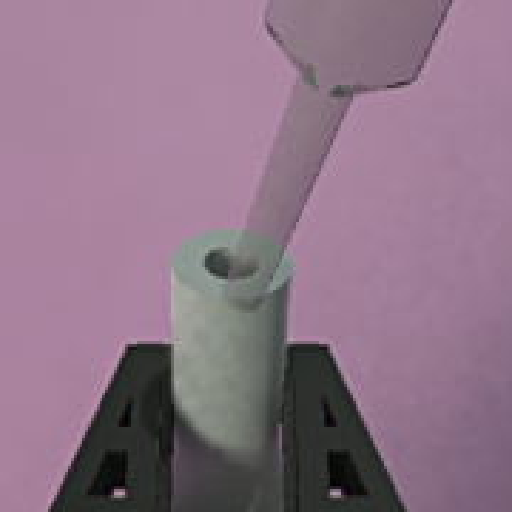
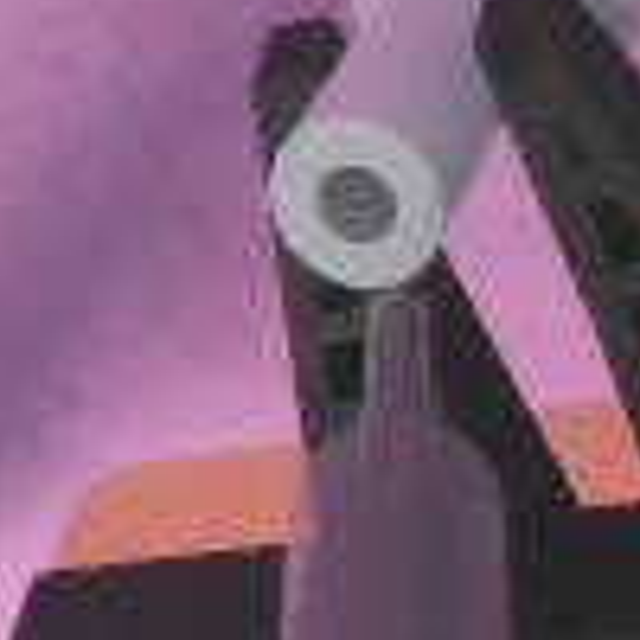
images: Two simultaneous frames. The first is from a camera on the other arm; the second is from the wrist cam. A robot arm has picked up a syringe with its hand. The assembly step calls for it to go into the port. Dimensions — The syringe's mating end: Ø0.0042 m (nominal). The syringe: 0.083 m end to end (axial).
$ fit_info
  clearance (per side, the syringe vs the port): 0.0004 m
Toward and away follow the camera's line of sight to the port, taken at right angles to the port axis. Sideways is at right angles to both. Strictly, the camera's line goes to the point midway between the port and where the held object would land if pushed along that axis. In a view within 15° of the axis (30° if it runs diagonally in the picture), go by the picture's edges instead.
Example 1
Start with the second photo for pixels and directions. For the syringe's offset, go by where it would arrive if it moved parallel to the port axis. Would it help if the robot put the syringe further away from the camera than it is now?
No
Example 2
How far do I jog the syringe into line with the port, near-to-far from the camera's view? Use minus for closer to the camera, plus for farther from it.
-4.0 mm
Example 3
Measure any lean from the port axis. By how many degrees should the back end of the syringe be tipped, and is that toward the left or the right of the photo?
12°, toward the left.
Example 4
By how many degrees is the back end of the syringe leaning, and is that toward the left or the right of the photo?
12°, toward the right.
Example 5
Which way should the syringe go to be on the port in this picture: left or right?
left
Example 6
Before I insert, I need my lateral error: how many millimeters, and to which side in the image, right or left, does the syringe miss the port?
5.2 mm, right
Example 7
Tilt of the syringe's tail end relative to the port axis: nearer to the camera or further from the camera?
nearer
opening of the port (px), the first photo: [231, 262]
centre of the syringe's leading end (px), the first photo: [241, 298]
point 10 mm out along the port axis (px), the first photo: [234, 161]
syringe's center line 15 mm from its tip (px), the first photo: [302, 144]
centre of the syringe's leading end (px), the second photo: [397, 309]
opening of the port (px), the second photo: [355, 204]
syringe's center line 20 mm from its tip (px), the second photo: [396, 480]
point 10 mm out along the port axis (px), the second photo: [306, 286]
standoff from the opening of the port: 1.0 mm
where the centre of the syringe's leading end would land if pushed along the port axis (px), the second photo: [401, 301]
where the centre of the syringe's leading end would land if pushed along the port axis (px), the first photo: [240, 307]
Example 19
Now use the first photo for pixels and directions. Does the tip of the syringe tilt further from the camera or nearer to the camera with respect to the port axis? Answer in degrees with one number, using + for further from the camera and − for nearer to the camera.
2
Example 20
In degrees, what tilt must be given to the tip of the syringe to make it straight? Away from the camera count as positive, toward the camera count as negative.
-2°
